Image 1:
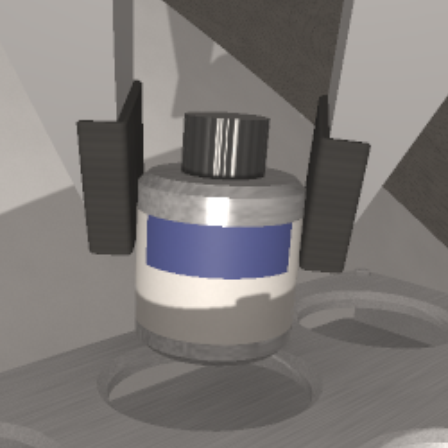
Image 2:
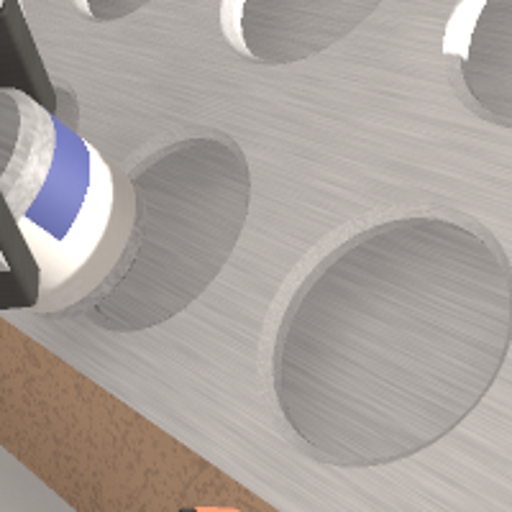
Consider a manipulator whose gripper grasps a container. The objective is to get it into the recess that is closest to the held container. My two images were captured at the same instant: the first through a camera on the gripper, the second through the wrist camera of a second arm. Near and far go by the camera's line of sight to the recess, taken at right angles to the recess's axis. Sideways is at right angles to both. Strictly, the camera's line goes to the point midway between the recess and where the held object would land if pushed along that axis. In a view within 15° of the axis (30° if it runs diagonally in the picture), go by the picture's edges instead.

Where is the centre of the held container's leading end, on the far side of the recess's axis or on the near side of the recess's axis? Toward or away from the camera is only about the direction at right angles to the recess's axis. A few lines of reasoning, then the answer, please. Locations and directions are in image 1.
Image 1: leading end at (212, 337), recess at (209, 378)
Image 2: leading end at (87, 250), recess at (154, 226)
Let g be the gap along the axis, d the offset away from image 1's camera, and s the offset to the right in image 1
s ≈ 0.4 mm
In image 1 it looks 9.0 mm out along the axis: 0.92 g + 0.4 d = 9.0
In image 2 it looks 11.9 mm across the axis (down is positive): 0.78 d - 0.62 s = 11.9
Solving: g = 3.0 mm, d = 15.6 mm
Answer: Far side
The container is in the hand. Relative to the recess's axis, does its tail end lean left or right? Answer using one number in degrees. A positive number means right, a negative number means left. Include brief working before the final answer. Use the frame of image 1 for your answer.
Leading end at (212, 337)
30 mm back along its center line: (220, 204)
If it were straight, that would be at (216, 203)
The difference has a component of 4.7 px right
At about 4.82 px/mm, that's 4.7 / 4.82 = 1.0 mm
Its tail end leans asin(1.0 / 30) = 2° that way, so its leading end points left
Answer: 2
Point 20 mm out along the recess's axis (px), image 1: (211, 283)
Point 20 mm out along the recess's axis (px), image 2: (88, 180)
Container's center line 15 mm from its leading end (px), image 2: (38, 215)
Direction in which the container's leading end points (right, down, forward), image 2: [0.69, 0.44, 0.58]
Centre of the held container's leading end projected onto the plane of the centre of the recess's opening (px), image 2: (97, 256)
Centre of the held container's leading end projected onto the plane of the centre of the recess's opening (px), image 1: (212, 350)
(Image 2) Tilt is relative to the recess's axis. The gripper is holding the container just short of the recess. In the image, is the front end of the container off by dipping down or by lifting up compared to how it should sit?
down
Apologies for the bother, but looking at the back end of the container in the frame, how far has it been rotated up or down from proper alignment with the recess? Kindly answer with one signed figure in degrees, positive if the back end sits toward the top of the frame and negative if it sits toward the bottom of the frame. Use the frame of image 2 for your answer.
+2°
